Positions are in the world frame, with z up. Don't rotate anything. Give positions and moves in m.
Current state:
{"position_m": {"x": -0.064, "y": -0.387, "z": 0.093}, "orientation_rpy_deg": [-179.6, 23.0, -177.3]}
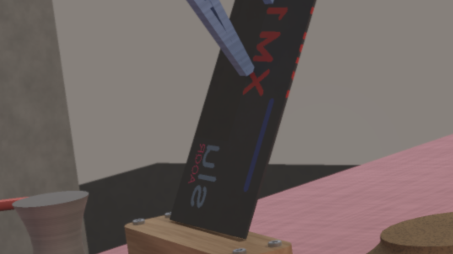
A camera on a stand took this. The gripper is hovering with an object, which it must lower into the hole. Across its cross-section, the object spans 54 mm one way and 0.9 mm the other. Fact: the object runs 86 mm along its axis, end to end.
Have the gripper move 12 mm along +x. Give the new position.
{"x": -0.052, "y": -0.387, "z": 0.093}
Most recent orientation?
[-179.6, 23.0, -177.3]
